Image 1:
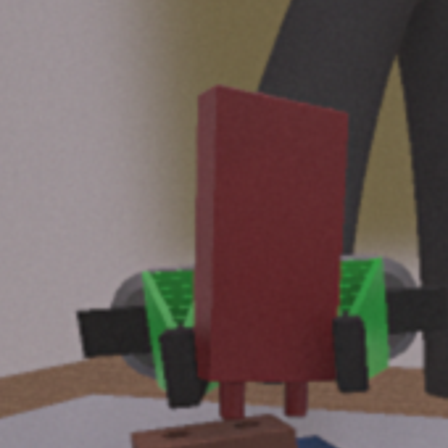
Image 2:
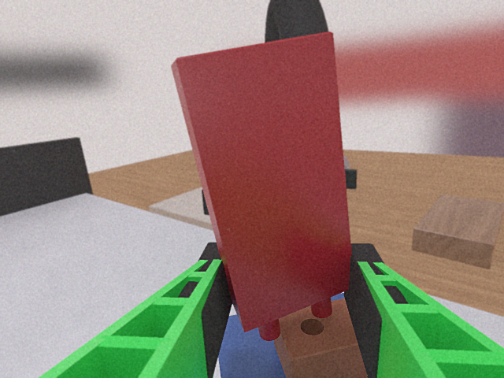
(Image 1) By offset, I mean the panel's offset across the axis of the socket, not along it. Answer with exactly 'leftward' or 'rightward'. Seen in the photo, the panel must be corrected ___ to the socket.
leftward
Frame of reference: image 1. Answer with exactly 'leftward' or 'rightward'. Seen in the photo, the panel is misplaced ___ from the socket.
rightward
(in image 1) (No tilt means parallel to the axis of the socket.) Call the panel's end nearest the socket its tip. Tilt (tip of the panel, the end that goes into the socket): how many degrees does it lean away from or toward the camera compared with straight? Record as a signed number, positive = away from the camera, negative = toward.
-3.6°
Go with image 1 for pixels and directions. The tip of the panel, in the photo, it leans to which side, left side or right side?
left
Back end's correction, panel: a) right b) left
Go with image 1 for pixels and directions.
b
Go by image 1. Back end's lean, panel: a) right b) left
a
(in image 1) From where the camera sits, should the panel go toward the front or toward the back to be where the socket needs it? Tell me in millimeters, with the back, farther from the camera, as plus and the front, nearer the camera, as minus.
-1.9 mm
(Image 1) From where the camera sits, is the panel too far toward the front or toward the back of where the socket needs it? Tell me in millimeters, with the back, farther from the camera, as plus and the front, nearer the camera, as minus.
+1.9 mm
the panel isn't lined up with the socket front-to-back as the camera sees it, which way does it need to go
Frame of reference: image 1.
forward, toward the camera
